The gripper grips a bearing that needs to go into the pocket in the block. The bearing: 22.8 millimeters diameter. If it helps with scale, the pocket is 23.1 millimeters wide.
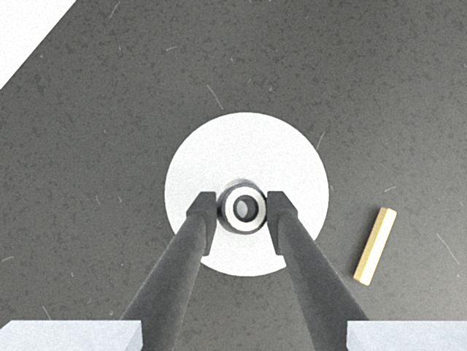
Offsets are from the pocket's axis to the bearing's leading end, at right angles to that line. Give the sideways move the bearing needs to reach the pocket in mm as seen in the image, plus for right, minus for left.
+1.0 mm
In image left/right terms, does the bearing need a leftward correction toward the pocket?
No
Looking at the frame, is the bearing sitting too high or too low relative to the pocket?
Too low
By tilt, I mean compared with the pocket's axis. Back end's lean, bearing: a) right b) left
a
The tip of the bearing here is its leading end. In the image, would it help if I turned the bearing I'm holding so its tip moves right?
Yes
